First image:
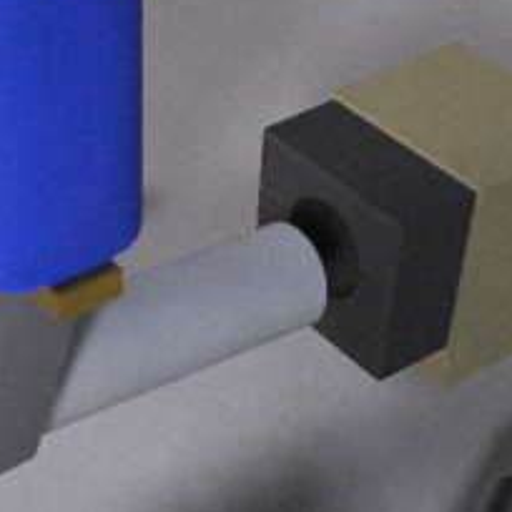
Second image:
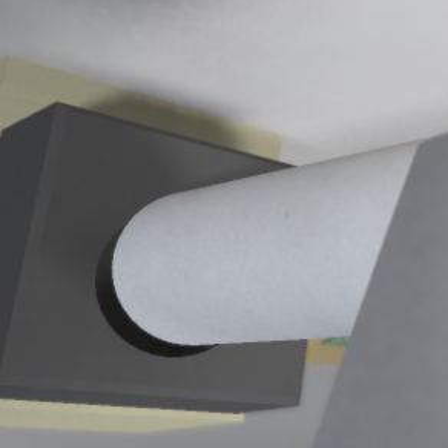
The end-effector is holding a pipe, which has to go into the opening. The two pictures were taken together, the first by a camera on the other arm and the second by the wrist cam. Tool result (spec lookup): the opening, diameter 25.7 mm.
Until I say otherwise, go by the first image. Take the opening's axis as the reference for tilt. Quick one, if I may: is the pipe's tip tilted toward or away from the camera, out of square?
Away

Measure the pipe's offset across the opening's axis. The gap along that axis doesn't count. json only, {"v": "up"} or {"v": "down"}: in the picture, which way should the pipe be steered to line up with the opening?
{"v": "up"}

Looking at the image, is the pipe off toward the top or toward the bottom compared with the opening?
It's off toward the bottom of the image.

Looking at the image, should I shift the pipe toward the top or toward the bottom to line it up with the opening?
Shift it toward the top of the image.

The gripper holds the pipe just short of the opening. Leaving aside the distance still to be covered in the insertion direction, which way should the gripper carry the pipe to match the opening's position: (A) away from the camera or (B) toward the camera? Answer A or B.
A

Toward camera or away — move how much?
1.8 mm away from the camera.

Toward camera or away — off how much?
1.8 mm toward the camera.

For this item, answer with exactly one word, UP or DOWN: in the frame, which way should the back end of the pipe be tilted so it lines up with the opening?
DOWN

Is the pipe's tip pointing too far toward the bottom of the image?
Yes

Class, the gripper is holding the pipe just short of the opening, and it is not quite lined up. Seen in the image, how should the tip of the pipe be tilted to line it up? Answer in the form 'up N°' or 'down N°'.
up 3°
